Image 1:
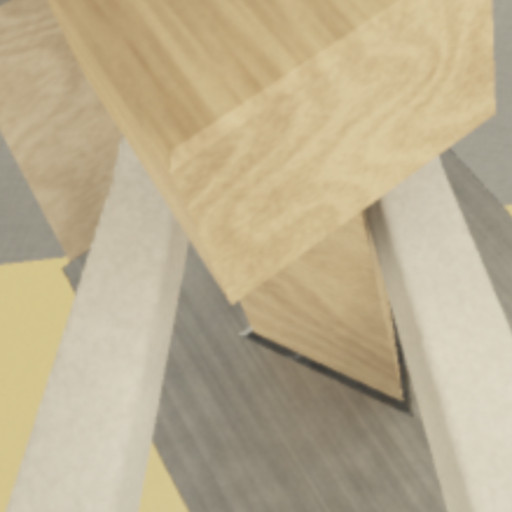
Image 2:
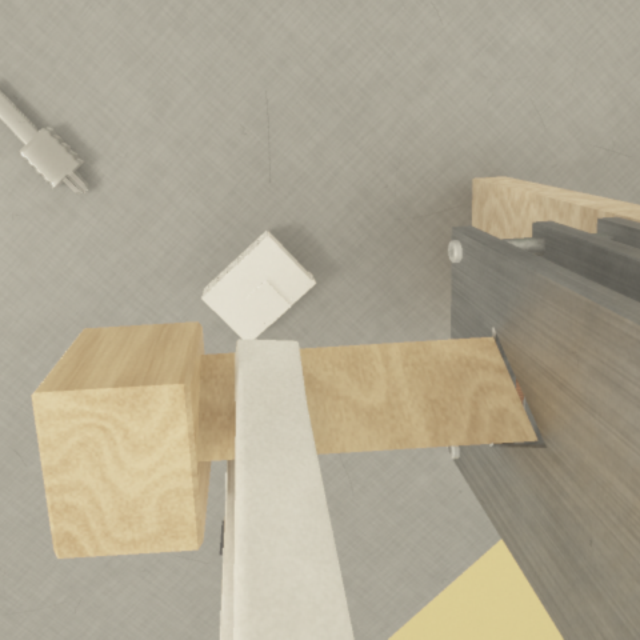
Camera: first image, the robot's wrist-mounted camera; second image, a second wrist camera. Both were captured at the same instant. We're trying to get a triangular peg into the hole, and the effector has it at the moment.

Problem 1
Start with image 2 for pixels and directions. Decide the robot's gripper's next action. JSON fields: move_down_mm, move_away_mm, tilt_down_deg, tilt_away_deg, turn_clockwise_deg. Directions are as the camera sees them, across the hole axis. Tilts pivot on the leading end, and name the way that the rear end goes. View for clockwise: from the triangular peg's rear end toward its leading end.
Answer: {"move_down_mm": 0.1, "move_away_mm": 0.0, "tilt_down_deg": 0, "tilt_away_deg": 0, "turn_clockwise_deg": 0}
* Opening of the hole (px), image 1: (344, 321)
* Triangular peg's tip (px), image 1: (344, 320)
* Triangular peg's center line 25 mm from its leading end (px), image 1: (325, 251)
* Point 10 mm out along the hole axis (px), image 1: (337, 296)
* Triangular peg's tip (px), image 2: (505, 405)
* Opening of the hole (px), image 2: (507, 405)
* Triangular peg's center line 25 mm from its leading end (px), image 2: (390, 412)
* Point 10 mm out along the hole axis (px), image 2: (461, 408)
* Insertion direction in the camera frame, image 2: [1.00, -0.06, 0.01]
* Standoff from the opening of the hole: 0 mm
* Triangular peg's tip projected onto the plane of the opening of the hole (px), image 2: (507, 404)
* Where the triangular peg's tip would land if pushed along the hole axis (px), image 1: (345, 321)
